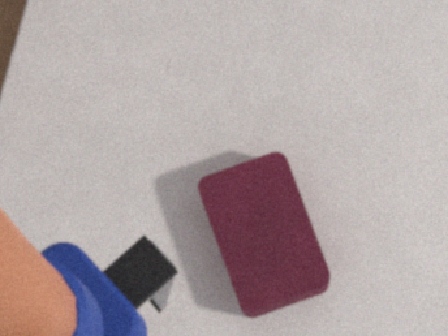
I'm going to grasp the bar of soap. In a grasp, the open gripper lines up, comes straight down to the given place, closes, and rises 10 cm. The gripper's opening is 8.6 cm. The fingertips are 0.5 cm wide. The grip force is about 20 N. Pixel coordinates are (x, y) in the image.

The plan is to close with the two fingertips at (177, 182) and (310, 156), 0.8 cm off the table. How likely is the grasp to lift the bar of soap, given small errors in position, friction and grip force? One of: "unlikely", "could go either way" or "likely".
unlikely
